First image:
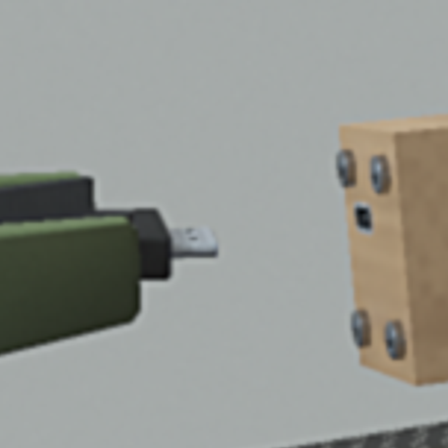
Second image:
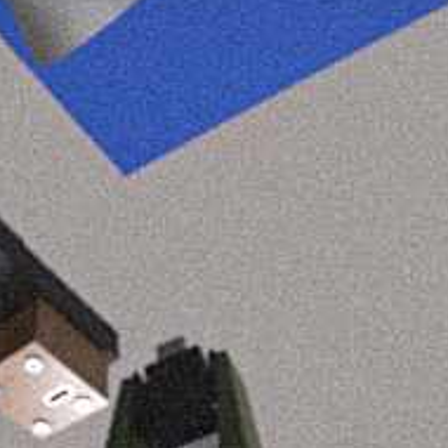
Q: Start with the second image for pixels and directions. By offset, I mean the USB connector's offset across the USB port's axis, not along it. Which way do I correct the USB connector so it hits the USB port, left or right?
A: left

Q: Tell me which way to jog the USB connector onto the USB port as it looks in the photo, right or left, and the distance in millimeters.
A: Left, 31 millimeters

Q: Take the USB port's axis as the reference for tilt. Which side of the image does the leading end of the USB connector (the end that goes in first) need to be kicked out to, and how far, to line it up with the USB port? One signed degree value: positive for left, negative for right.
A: -5°

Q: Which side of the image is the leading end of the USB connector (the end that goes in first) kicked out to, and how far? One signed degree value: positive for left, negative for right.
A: 5°

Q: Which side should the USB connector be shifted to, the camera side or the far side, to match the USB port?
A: The far side, 31 mm.

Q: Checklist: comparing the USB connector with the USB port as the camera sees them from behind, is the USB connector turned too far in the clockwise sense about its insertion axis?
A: Yes
